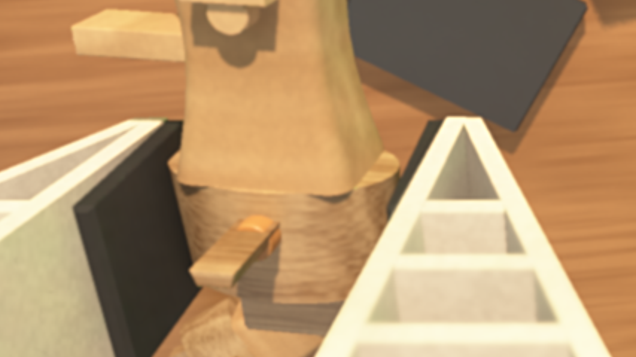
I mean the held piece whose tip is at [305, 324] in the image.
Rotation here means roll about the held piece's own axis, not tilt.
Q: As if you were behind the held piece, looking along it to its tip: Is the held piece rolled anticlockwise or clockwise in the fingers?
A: Clockwise
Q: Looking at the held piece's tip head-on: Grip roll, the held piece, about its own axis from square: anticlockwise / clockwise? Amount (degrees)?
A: Anticlockwise, 5°
